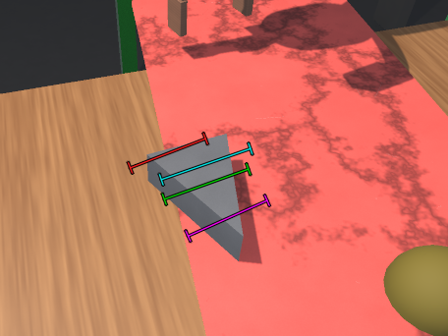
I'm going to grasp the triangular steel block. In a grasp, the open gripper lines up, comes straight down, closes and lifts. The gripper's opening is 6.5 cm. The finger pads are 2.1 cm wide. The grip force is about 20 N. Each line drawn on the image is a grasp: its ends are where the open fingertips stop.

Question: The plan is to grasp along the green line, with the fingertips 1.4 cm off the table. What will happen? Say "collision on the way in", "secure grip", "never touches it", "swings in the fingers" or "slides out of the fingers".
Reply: secure grip
